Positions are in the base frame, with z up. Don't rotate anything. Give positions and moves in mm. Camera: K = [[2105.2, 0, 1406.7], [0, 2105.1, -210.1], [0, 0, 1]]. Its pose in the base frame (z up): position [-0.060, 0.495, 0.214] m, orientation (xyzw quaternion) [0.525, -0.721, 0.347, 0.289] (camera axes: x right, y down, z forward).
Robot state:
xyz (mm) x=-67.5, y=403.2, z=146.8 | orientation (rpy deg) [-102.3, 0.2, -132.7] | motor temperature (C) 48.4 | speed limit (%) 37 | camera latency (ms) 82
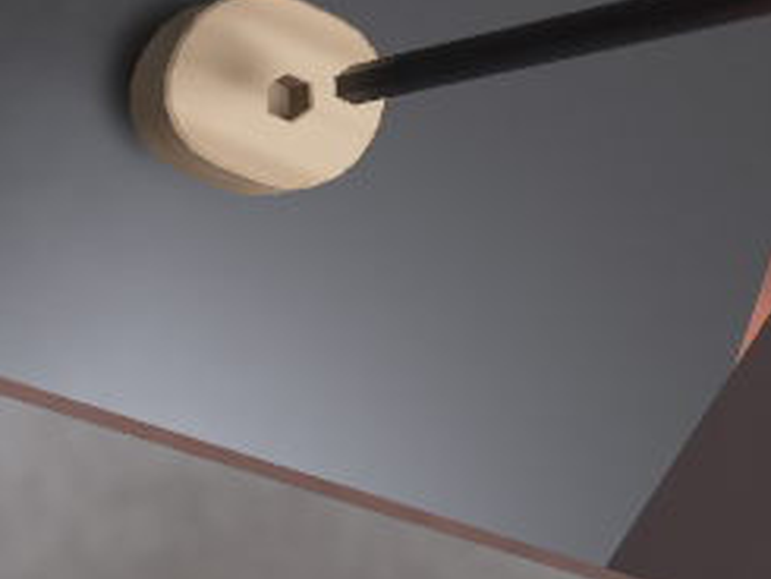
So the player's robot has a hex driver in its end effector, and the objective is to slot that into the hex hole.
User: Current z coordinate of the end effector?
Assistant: 146.8

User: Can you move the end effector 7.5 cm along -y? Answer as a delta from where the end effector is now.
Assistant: x=0.0, y=-75.0, z=0.0
